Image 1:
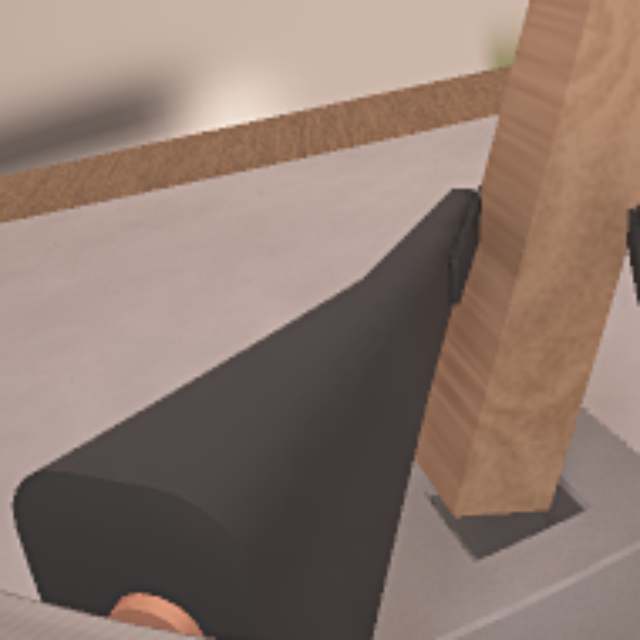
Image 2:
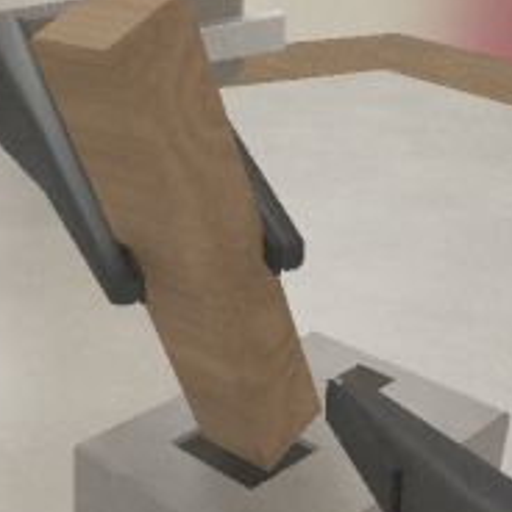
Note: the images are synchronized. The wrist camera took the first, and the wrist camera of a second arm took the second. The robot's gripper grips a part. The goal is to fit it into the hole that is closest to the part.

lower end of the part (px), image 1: (479, 487)
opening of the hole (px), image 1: (504, 500)
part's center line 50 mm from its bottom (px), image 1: (547, 237)
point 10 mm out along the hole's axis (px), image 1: (494, 460)
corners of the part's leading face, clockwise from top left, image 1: (417, 462), (500, 460), (543, 511), (454, 516)
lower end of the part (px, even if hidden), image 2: (262, 425)
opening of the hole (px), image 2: (245, 445)
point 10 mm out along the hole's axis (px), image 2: (248, 406)
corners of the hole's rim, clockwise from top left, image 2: (175, 442), (240, 408), (315, 447), (250, 486)
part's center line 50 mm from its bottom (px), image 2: (199, 260)
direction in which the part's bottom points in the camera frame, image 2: [0.32, 0.74, 0.59]
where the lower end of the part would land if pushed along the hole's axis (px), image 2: (261, 442)
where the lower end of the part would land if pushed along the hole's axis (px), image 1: (483, 503)
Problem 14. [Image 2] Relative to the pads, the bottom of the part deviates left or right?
right
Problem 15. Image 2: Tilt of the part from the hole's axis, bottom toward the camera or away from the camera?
away
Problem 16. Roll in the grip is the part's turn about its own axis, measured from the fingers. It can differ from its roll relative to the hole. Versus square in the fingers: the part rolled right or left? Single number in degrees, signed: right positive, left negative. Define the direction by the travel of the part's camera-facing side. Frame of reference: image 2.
31
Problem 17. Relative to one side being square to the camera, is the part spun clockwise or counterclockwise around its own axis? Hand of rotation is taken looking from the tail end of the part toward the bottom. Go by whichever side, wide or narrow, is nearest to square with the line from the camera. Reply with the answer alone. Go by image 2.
counterclockwise
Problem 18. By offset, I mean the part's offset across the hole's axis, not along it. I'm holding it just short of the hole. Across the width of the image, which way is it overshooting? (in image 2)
To the right.
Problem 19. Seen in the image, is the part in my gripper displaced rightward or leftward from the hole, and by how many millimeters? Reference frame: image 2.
Rightward, 3 mm
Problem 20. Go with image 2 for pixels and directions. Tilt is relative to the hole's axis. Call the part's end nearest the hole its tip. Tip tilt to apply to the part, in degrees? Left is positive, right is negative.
+17°
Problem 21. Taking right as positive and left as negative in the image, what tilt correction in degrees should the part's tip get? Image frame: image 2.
-17°
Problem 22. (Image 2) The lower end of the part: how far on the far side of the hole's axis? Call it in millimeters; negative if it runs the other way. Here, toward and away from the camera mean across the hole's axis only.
2
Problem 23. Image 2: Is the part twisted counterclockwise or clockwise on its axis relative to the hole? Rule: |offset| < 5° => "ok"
ok
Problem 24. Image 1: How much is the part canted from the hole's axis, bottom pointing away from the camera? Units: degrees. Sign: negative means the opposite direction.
-6
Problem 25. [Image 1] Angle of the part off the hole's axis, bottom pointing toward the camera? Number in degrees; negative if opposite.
6
